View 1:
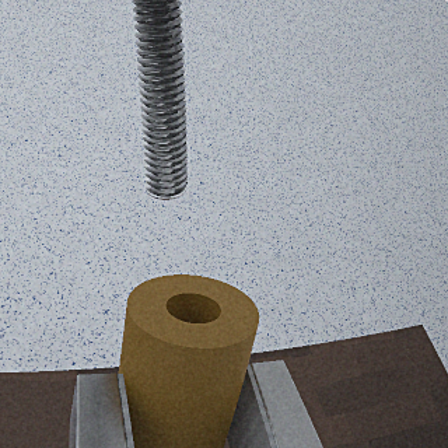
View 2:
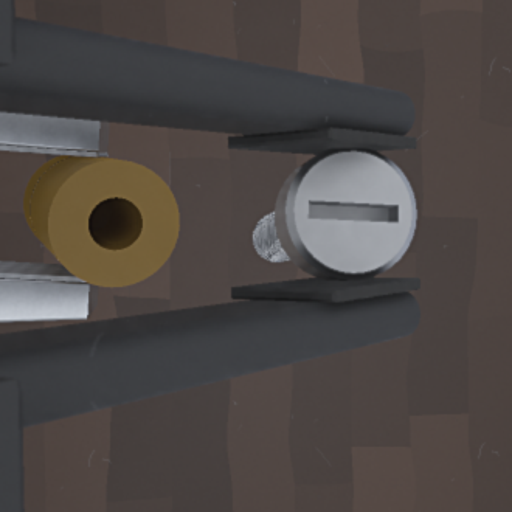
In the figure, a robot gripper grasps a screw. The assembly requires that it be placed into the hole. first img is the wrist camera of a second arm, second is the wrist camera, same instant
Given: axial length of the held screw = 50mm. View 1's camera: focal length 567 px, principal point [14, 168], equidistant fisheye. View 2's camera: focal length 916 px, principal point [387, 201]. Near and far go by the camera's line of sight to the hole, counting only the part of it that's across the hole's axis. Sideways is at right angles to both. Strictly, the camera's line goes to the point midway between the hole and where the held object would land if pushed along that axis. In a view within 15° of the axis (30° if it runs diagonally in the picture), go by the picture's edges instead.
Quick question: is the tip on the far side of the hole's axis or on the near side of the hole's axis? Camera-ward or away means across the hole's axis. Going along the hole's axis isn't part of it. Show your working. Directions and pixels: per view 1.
Tip at [166, 189], hole at [193, 307]
Gap along the axis ≈ 10.2 mm
Pushed straight in, it lands at [160, 239]
Its miss has a component of 63.5 px to the far side
Scale that way ≈ 2.79 px/mm
Offset = 63.5 / 2.79 = 22.8 mm
So: Far side
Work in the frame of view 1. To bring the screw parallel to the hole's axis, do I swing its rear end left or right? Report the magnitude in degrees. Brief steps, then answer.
Tip at [166, 189]
30 mm back along its center line: [158, 29]
If it were straight, that would be at [178, 23]
The difference has a component of 17.1 px left
At about 6.02 px/mm, that's 17.1 / 6.02 = 2.8 mm
Its rear end leans asin(2.8 / 30) = 5° that way, so its tip points right
So: Right, 5°
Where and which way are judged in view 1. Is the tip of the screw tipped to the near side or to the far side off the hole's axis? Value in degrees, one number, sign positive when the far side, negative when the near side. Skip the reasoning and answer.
+12
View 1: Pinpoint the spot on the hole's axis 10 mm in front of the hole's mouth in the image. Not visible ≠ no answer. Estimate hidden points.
[203, 249]
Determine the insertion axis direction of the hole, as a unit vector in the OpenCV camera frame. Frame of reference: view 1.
[0.00, 0.94, 0.33]
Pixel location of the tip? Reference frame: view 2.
[275, 238]
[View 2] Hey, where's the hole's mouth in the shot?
[115, 223]
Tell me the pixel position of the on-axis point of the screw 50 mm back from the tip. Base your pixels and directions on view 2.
[353, 212]
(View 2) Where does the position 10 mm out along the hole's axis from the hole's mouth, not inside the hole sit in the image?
[127, 229]
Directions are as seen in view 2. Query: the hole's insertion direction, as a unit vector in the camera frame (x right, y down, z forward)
[-0.44, -0.07, 0.89]
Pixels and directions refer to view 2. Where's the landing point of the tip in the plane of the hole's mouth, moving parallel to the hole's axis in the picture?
[256, 232]
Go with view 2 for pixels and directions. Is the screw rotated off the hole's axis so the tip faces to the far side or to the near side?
Far side
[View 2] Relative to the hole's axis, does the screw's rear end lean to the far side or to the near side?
Near side
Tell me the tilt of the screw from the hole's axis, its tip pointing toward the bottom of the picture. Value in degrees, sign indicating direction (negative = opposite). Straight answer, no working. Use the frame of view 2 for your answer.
+5
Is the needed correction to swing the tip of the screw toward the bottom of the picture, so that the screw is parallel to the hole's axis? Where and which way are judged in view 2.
No
